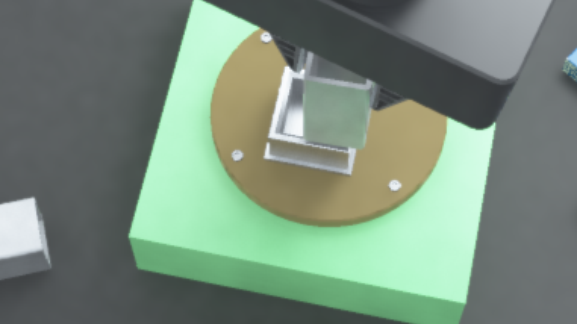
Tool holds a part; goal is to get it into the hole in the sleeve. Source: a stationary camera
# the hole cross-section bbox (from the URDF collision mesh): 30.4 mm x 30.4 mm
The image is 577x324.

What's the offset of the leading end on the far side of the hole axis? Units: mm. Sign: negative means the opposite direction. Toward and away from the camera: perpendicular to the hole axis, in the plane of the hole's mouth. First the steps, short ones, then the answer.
Leading end at (338, 117), hole at (316, 108)
Gap along the axis ≈ 3.2 mm
Pushed straight in, it lands at (338, 120)
Its miss has a component of 10.7 px towards the camera
Scale that way ≈ 1.86 px/mm
Offset = 10.7 / 1.86 = 5.8 mm
Final answer: -5.8
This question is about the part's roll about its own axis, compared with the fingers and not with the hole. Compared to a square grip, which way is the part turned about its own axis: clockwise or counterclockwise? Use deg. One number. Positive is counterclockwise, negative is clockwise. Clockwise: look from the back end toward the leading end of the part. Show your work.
Across its leading end, its midline runs from (307, 112) to (369, 122)
Square in the fingers, that would run from (310, 104) to (366, 129)
So it's rolled about 16° counterclockwise
Final answer: 16
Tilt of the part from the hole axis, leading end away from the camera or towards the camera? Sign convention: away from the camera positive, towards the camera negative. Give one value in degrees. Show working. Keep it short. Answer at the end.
If it were straight, the part would be seen about 26° from end-on
It's seen about 26° from end-on
Its back end leans 26 - 26 = 0°
Final answer: 0
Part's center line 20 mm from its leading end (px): (339, 98)
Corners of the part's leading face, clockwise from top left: (312, 84), (374, 94), (364, 150), (301, 139)
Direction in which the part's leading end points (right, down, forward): [0.01, 0.43, 0.90]
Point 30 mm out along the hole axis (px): (317, 80)
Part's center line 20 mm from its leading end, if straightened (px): (339, 98)
